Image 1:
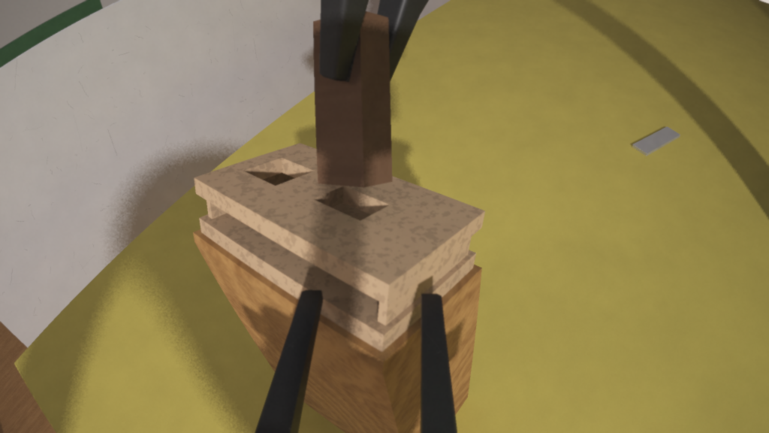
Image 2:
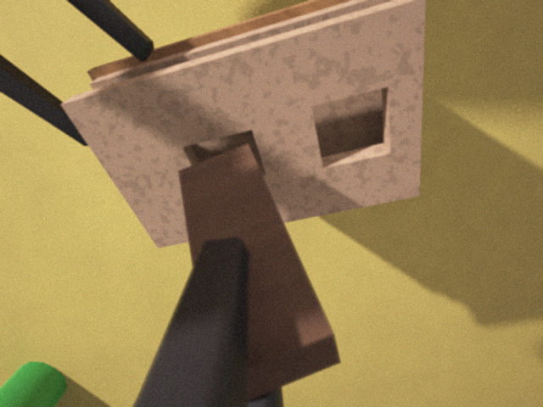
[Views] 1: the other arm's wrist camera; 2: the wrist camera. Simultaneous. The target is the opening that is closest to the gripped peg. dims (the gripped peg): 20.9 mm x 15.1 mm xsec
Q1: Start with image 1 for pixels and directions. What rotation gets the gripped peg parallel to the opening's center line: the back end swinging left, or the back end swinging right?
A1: right
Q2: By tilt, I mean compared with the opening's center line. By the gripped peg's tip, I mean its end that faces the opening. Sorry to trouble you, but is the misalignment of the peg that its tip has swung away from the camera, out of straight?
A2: No
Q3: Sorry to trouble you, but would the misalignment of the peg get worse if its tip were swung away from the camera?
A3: No
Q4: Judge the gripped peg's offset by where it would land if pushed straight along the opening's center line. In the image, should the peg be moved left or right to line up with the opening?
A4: Left
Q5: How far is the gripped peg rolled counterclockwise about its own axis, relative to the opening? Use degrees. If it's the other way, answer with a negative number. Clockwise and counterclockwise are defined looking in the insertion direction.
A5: 0
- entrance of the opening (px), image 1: [351, 201]
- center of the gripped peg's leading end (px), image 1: [354, 182]
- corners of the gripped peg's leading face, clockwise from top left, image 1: [317, 183], [346, 178], [392, 181], [364, 187]
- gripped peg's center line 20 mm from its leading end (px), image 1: [352, 124]
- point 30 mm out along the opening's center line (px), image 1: [355, 119]
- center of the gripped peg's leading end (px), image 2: [222, 176]
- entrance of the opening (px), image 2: [225, 161]
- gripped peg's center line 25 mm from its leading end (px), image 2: [241, 238]
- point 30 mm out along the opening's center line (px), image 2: [212, 224]
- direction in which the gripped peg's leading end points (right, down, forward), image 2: [-0.28, -0.66, 0.69]
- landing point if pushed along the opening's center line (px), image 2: [224, 163]
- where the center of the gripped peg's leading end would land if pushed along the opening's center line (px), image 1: [353, 201]
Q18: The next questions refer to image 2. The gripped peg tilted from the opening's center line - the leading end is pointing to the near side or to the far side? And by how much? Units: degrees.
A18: near side, 1 degree
